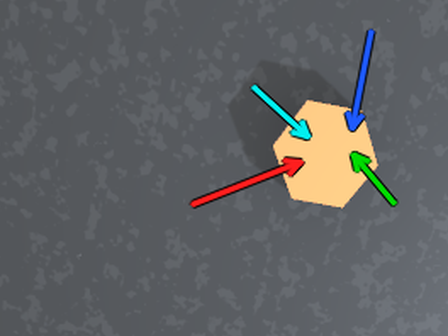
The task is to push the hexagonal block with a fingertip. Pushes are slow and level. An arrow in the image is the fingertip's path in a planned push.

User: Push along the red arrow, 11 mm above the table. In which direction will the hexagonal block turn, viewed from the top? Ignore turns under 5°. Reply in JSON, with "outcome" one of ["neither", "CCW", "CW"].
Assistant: {"outcome": "neither"}
